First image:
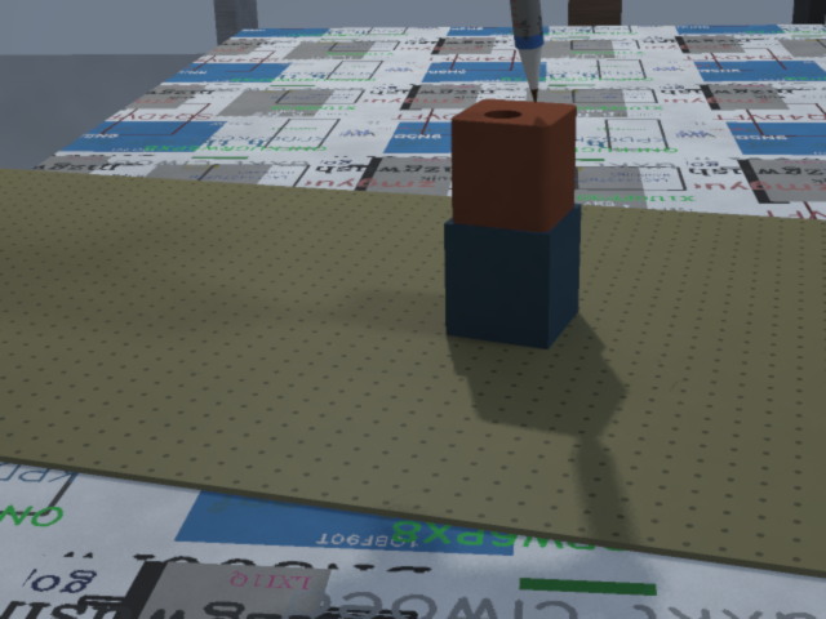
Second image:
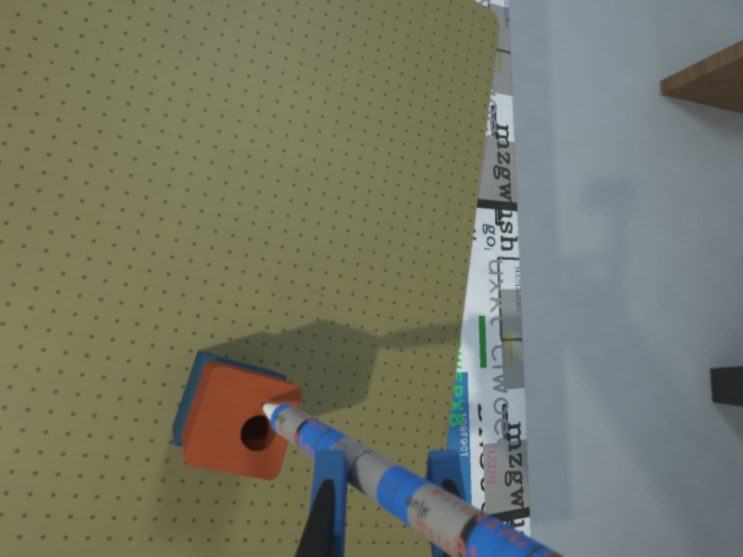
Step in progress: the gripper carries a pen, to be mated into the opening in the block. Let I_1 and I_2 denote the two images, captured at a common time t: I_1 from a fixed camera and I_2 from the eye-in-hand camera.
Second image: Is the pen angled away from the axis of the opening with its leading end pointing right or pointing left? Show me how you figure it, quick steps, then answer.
Leading end at x=261, y=404
50 mm back along its center line: x=322, y=442
If it were straight, that would be at x=292, y=428
The difference has a component of 30.8 px right
At about 3.3 px/mm, that's 30.8 / 3.3 = 9.3 mm
Its rear end leans asin(9.3 / 50) = 11° that way, so its leading end points left
So: Left

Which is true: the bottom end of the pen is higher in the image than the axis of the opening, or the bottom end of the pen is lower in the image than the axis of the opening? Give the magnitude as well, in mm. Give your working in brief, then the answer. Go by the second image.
Leading end at x=261, y=404, opening at x=258, y=433
Gap along the axis ≈ 4.7 mm
Pushed straight in, it lands at x=259, y=402
Its miss has a component of 30.3 px up in the image
Scale that way ≈ 2.62 px/mm
Offset = 30.3 / 2.62 = 11.6 mm
So: 11.6 mm higher

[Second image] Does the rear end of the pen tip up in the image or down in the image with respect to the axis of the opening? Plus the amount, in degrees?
6 deg down
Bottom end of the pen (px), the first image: x=535, y=101
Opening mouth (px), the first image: x=503, y=114
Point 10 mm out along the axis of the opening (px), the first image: x=503, y=86
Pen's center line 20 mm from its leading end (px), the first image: x=529, y=48
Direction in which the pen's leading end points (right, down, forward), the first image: [0.15, 0.84, 0.52]
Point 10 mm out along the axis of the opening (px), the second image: x=263, y=438
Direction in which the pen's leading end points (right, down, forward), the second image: [-0.55, -0.02, 0.84]
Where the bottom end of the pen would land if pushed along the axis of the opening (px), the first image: x=535, y=114
